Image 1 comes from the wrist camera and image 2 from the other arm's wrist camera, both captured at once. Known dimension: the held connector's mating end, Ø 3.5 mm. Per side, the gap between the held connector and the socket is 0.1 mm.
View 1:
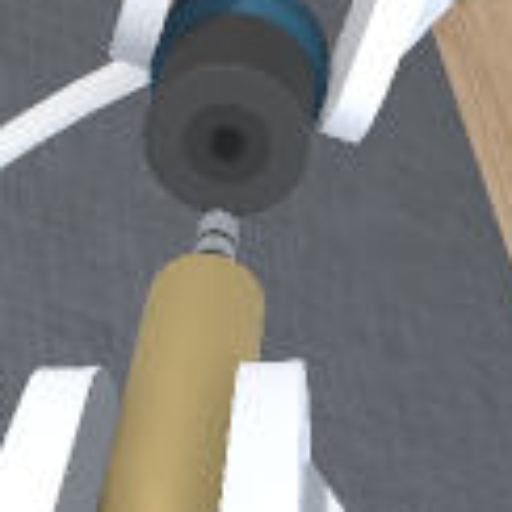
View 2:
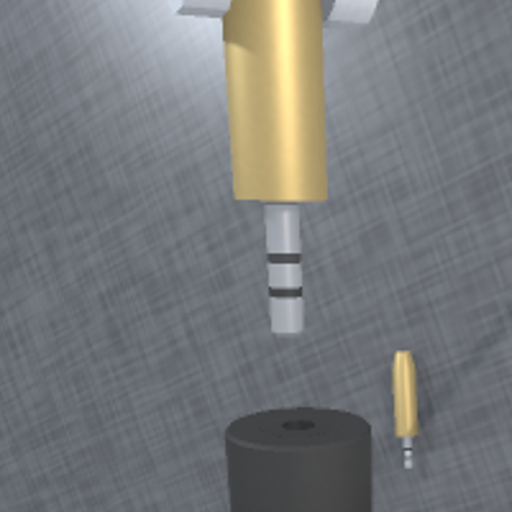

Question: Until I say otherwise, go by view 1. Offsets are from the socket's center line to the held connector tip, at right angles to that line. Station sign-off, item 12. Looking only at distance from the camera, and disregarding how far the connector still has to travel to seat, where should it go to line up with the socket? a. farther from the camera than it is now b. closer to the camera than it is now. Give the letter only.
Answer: b

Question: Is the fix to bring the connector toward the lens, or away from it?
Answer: Toward the lens, 3.9 mm.

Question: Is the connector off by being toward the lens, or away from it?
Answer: Away from the lens, 3.9 mm.
